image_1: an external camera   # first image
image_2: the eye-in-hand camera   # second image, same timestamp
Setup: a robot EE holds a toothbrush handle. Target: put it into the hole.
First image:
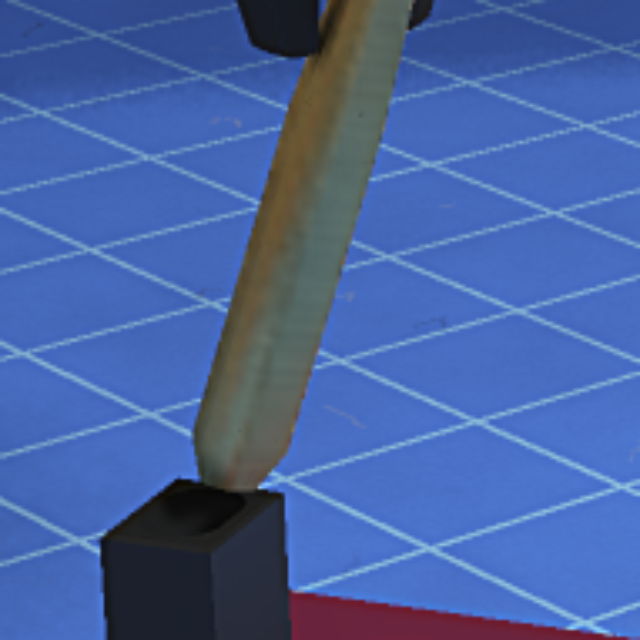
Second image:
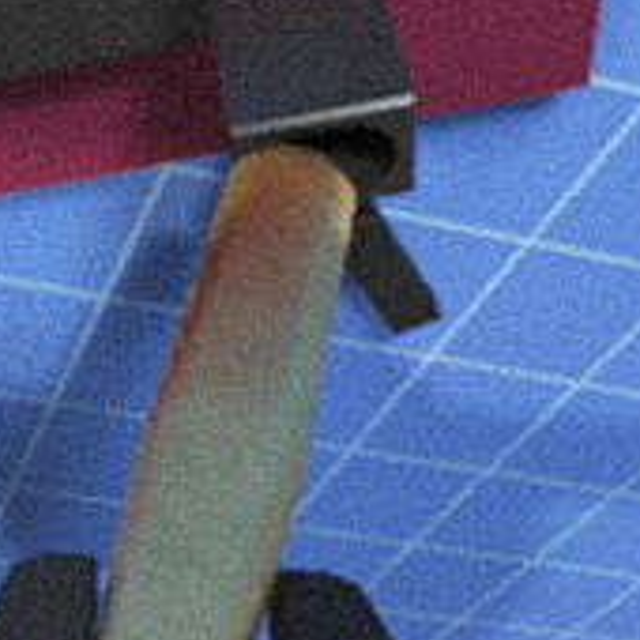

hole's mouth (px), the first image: [192, 512]
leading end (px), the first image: [228, 483]
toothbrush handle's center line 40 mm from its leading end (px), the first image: [350, 72]
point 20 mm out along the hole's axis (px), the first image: [180, 307]
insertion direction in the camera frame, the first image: [-0.03, 0.93, 0.38]
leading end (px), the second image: [296, 167]
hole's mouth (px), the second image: [325, 164]
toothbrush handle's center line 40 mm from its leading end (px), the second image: [204, 524]
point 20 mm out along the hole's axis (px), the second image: [368, 348]
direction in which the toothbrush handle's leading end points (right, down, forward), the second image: [0.29, -0.62, 0.72]
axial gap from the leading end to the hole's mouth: 2 mm
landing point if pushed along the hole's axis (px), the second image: [292, 150]
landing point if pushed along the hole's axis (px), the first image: [229, 505]

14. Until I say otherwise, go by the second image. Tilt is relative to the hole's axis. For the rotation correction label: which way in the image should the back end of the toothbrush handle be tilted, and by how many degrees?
Right, 13°

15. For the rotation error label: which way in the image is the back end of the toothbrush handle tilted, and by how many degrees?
Left, 13°

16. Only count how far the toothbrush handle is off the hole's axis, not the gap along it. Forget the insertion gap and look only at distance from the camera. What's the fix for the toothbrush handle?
Move it away from the camera.

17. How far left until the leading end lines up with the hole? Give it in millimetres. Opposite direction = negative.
-2

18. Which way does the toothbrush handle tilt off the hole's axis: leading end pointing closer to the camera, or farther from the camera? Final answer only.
farther

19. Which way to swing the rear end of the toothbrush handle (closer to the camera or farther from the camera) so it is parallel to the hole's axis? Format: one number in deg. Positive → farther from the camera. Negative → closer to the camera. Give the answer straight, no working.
15

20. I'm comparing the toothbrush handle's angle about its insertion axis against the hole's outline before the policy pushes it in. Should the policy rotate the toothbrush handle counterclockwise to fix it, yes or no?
Yes.

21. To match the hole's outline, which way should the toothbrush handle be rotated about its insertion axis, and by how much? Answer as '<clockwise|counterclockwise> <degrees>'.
counterclockwise 18

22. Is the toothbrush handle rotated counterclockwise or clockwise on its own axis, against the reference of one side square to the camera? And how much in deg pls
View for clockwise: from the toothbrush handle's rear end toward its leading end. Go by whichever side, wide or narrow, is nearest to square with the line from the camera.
clockwise, 1°

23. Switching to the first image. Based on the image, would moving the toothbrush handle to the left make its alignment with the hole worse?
No

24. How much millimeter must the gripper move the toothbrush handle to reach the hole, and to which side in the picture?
3 mm to the left
